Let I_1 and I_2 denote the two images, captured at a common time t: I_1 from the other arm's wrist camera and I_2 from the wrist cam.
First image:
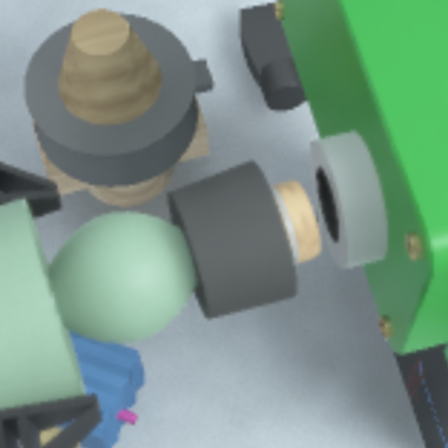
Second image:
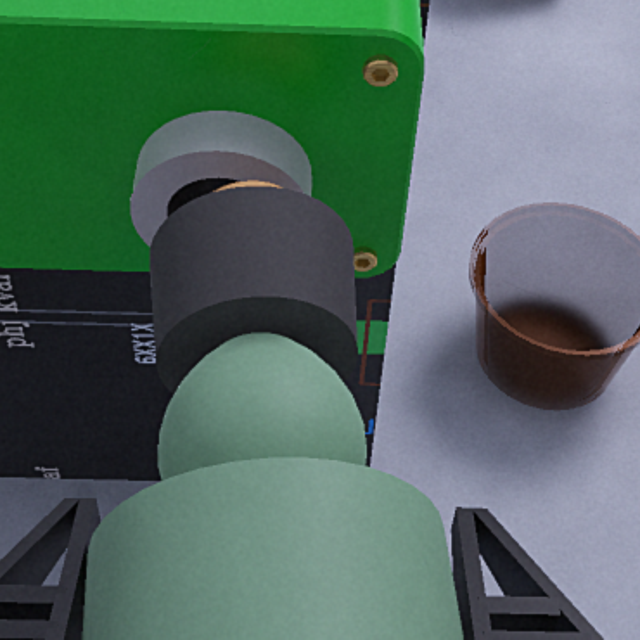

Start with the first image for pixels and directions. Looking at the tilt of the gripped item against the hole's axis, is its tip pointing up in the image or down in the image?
up
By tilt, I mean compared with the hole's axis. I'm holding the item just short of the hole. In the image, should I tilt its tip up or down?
Down
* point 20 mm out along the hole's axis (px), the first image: [216, 230]
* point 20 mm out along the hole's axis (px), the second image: [208, 343]
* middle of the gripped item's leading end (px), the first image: [306, 217]
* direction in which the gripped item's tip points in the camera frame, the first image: [0.93, -0.29, 0.23]
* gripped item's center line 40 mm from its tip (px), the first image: [73, 293]
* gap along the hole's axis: 5.4 mm
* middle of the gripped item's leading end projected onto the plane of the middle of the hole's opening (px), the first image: [336, 210]
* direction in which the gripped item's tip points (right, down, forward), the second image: [-0.09, -0.70, 0.71]
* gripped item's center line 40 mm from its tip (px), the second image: [266, 524]
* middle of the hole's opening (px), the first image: [327, 204]
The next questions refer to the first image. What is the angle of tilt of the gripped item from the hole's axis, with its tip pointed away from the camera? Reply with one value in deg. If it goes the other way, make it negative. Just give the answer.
3
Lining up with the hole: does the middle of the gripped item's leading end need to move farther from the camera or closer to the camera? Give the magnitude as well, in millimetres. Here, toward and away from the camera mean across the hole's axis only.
farther, 6.7 mm
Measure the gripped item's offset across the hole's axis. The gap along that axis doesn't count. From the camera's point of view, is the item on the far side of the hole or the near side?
The near side
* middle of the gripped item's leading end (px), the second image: [250, 218]
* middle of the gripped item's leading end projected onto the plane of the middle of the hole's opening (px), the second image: [252, 186]
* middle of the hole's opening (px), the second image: [220, 215]
